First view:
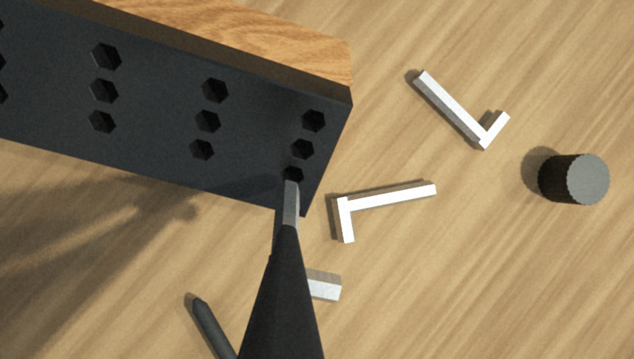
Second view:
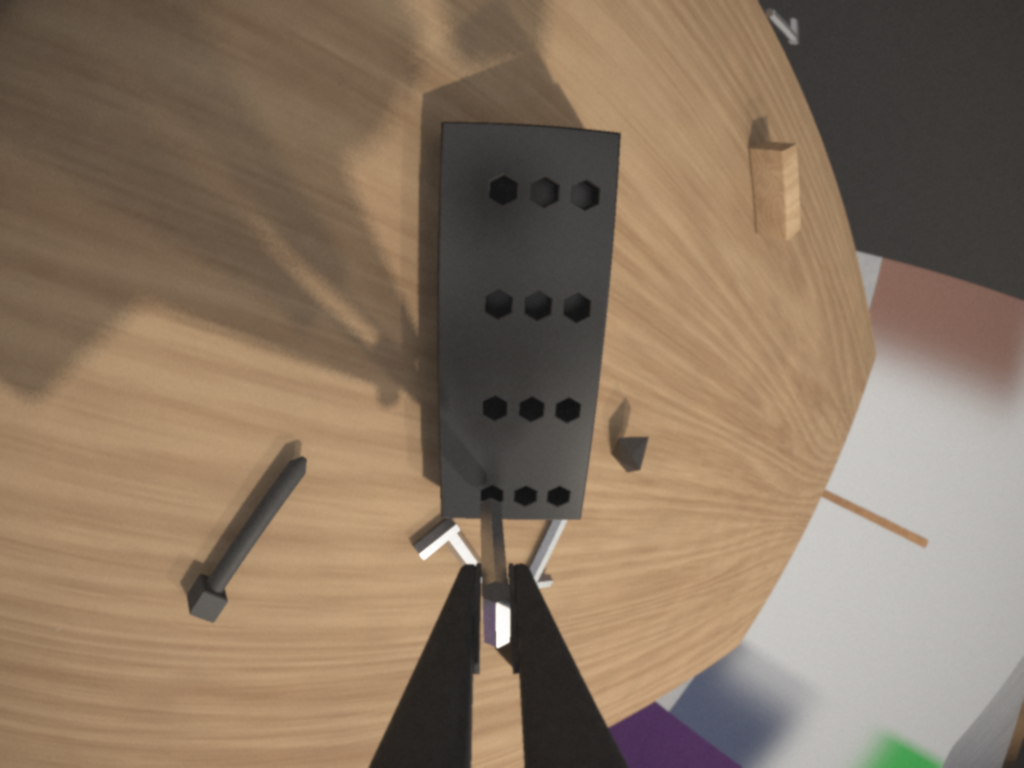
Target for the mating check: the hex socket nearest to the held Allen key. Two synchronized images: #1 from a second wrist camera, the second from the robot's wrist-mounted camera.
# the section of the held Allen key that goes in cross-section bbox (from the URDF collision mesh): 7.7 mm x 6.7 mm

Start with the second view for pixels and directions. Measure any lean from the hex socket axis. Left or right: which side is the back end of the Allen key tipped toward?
Right

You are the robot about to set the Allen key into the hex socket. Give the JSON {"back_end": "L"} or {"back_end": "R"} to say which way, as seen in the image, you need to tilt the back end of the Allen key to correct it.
{"back_end": "L"}

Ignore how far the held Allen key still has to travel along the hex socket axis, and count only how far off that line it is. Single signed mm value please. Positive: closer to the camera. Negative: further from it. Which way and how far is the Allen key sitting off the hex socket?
0.8

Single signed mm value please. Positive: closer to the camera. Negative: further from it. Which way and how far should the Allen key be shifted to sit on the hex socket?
-0.8
